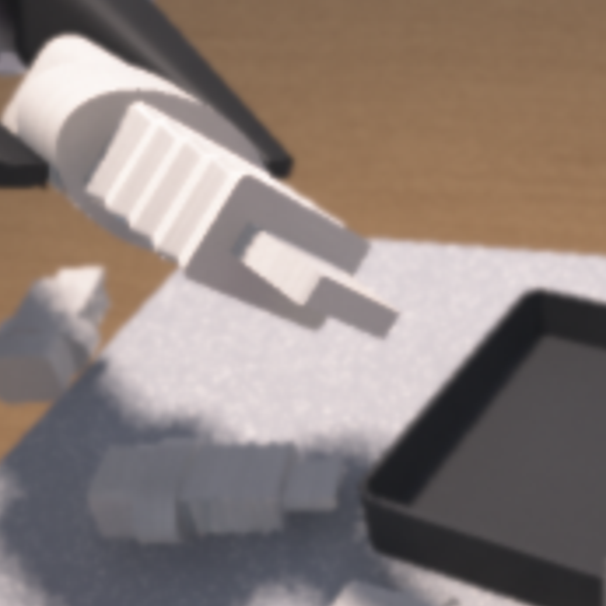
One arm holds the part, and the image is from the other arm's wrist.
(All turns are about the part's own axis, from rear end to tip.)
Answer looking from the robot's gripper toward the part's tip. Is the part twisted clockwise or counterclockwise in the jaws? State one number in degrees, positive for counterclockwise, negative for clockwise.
27
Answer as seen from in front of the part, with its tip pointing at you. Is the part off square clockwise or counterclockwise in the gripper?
clockwise
